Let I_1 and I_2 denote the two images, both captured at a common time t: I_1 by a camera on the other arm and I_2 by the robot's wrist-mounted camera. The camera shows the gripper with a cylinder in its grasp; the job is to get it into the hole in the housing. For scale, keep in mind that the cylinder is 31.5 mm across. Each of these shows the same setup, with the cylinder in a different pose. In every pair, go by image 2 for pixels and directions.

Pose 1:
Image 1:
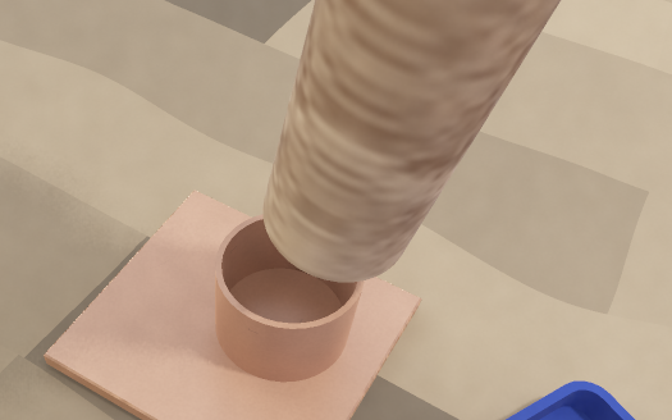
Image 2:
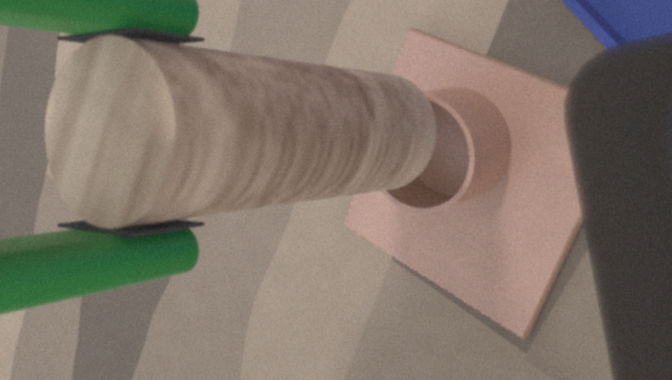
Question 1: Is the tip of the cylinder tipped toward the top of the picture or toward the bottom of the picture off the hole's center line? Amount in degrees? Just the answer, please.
5 deg down
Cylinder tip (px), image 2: (380, 131)
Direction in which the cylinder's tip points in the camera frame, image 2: [0.63, 0.00, 0.77]

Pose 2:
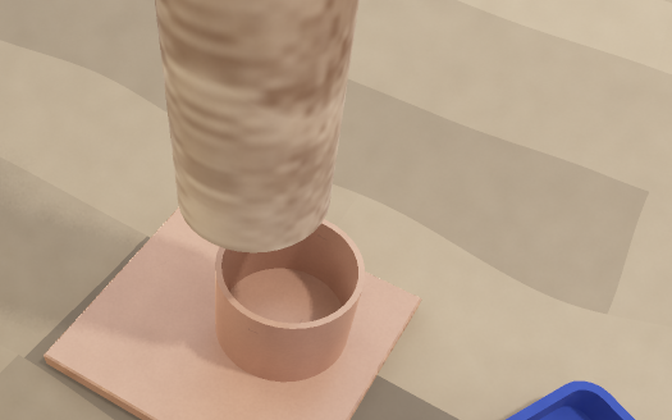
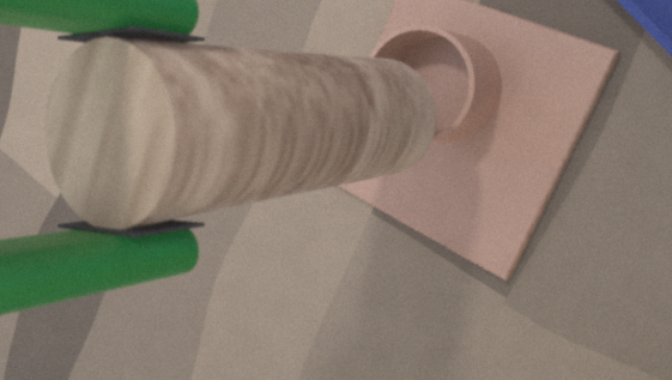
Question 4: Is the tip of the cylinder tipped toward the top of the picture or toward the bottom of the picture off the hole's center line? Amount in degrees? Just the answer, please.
2 deg up
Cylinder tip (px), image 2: (380, 117)
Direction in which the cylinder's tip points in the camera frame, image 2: [0.63, -0.04, 0.77]

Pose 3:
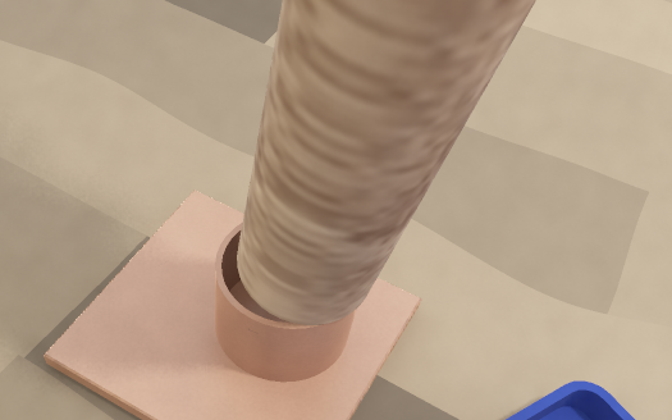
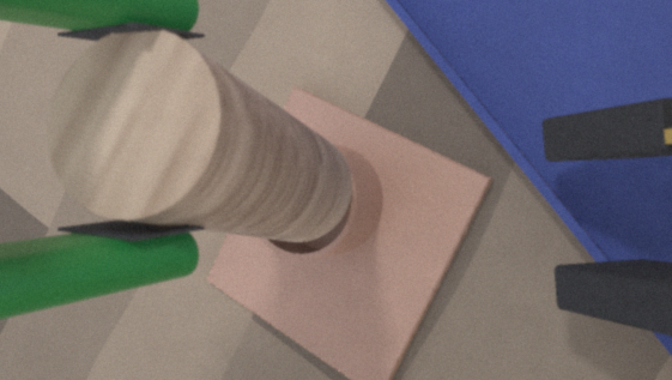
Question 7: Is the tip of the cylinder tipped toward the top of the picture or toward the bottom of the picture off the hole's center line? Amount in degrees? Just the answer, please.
5 deg down
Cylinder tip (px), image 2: (297, 186)
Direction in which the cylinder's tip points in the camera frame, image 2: [0.37, 0.17, 0.91]

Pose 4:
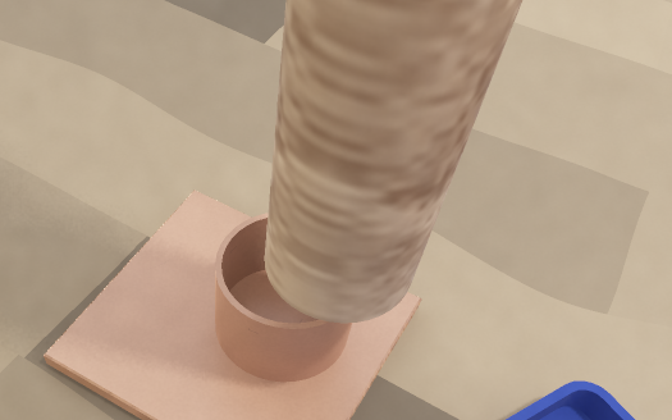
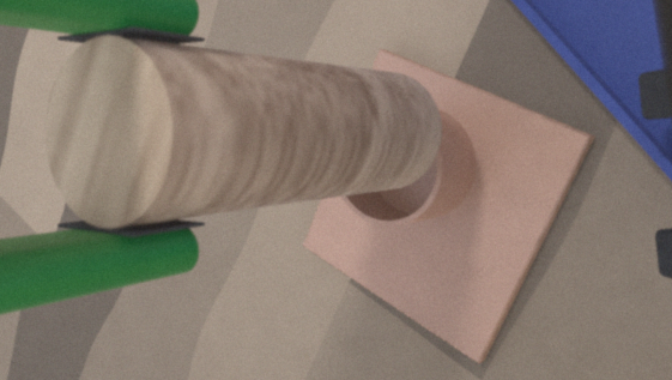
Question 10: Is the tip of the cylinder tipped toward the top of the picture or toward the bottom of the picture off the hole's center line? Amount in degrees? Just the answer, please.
0 deg
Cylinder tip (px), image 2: (385, 130)
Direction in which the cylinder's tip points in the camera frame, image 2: [0.65, 0.00, 0.76]
